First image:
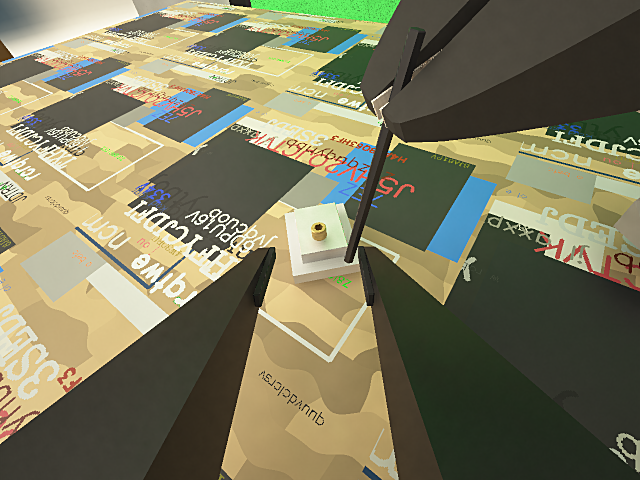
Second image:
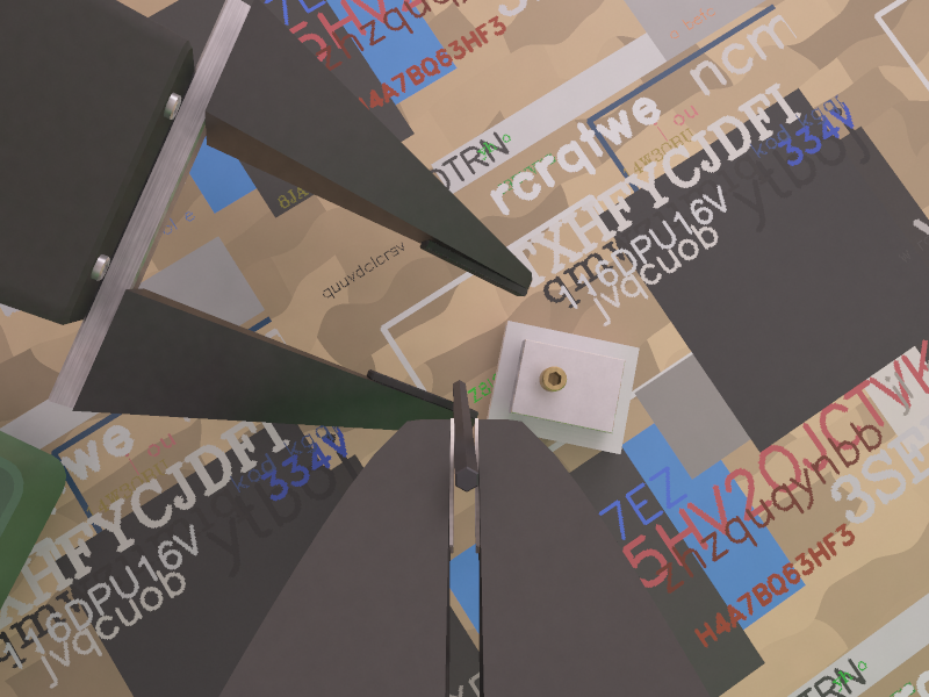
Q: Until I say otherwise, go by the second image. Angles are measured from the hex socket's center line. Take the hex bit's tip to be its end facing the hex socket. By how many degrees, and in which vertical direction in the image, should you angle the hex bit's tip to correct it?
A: 12.3° down
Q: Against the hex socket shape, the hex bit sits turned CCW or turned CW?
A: CCW
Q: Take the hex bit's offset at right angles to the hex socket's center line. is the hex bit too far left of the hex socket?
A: yes
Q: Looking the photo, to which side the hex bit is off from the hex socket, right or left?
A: Left
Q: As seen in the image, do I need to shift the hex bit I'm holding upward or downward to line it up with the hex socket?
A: upward
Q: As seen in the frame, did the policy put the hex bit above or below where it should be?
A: Below
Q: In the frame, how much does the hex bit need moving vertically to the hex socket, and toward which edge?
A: 2.6 mm, toward the top edge
